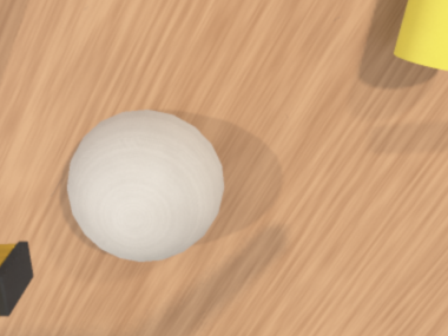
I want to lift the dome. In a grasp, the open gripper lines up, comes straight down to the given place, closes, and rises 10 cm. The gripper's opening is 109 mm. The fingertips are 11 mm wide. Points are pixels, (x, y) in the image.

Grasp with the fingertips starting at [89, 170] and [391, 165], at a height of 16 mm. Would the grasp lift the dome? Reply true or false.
false
